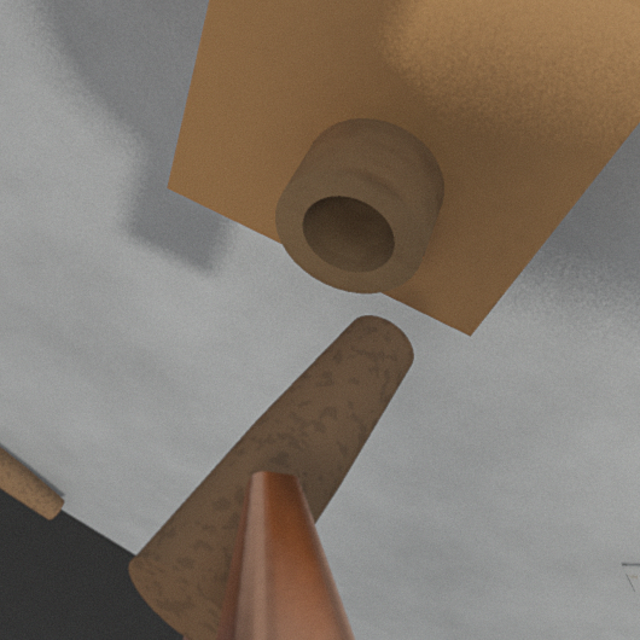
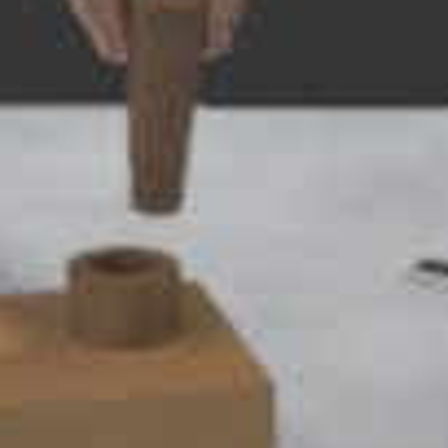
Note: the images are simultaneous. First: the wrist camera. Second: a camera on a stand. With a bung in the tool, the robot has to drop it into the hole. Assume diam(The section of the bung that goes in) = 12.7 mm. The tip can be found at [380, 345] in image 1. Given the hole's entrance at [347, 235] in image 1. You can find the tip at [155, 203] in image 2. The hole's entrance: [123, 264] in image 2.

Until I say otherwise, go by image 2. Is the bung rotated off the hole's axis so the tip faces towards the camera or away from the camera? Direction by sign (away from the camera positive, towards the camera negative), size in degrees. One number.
13
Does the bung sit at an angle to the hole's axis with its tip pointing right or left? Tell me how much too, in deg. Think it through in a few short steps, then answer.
Tip at [155, 203]
30 mm back along its center line: [164, 62]
If it were straight, that would be at [155, 49]
The difference has a component of 8.2 px right
At about 5.42 px/mm, that's 8.2 / 5.42 = 1.5 mm
Its back end leans asin(1.5 / 30) = 3° that way, so its tip points left
So: 3° left
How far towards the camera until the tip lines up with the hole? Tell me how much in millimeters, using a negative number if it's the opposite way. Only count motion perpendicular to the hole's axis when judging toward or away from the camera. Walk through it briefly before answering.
Image 2: tip at [155, 203], hole at [123, 264]
Image 1: tip at [380, 345], hole at [347, 235]
Let g be the gap along the axis, d the offset away from image 2's camera, and s the offset to the right in image 2
s ≈ 6.1 mm
In image 2 it looks 11.4 mm out along the axis: 0.95 g + 0.32 d = 11.4
In image 1 it looks 10.7 mm across the axis (right is positive): 0.97 d - 0.23 s = 10.7
Solving: g = 7.8 mm, d = 12.5 mm
So: 12.5
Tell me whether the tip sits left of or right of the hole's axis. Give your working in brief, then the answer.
Tip at [155, 203], hole at [123, 264]
Gap along the axis ≈ 7.9 mm
Pushed straight in, it lands at [155, 243]
Its miss has a component of 32.5 px right
Scale that way ≈ 5.32 px/mm
Offset = 32.5 / 5.32 = 6.1 mm
So: Right
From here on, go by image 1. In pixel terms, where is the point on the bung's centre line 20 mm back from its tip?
[305, 442]
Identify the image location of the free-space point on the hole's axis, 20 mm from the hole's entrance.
[299, 336]
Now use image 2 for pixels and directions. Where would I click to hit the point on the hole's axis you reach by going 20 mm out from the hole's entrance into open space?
[123, 161]
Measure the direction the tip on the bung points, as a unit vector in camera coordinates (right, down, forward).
[-0.05, 0.86, 0.50]
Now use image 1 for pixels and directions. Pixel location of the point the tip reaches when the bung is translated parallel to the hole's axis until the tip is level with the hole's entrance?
[394, 307]
